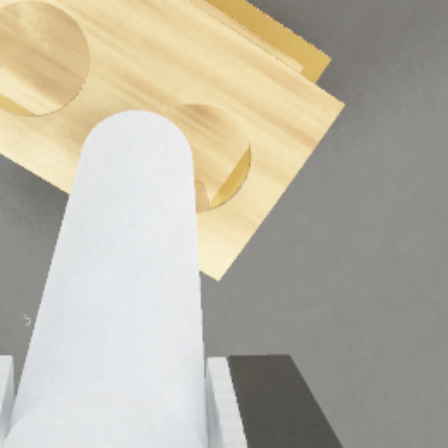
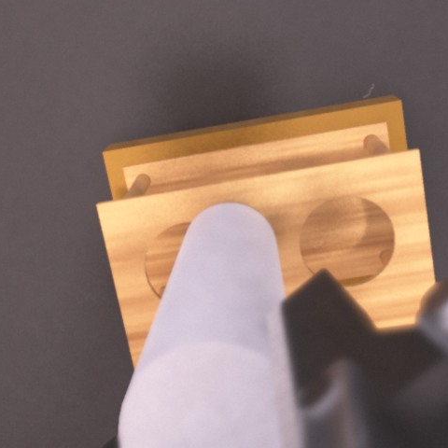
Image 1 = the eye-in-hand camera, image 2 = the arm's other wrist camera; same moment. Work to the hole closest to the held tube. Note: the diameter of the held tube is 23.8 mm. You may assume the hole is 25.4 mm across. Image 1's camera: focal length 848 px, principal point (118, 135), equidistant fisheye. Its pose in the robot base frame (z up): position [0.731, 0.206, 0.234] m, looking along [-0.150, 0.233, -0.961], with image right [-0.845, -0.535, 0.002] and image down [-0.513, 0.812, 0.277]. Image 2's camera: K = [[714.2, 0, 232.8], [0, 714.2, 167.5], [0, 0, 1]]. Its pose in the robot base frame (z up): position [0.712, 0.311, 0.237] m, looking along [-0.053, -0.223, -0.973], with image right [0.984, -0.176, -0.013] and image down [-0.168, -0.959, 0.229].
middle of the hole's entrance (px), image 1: (194, 159)
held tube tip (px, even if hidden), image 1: (136, 162)
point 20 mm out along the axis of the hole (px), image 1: (203, 190)
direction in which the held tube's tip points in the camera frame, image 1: [0.06, -0.35, 0.94]
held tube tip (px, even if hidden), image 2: (230, 247)
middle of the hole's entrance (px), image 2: (192, 267)
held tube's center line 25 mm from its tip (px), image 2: (227, 275)
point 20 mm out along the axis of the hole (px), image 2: (186, 297)
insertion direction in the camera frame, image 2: [0.01, -0.23, 0.97]
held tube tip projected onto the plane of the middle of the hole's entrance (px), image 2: (230, 240)
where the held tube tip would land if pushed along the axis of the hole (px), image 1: (136, 154)

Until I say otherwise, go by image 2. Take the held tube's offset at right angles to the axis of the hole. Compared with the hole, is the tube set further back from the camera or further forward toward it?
Further forward

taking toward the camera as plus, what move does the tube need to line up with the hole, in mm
-8.9 mm

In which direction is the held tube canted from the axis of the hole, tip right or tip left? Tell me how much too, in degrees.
1° right

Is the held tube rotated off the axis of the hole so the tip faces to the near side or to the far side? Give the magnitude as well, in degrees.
5° to the far side

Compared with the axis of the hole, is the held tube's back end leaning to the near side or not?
yes
